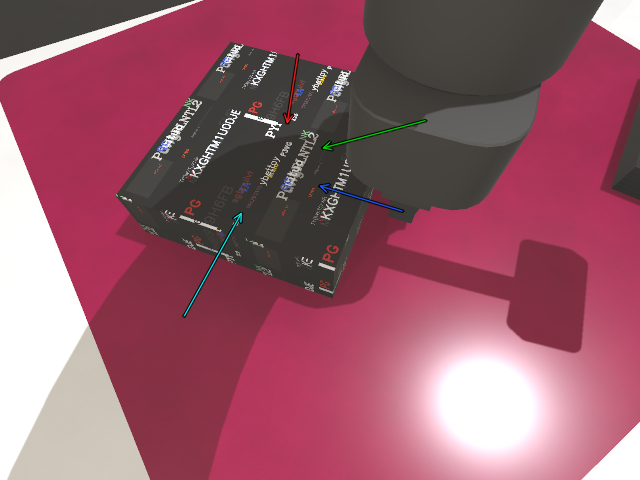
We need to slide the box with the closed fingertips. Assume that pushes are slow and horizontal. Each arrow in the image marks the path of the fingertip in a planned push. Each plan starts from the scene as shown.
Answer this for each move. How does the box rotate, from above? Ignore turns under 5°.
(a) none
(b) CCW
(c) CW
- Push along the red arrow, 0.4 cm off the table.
a
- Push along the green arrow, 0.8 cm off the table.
b
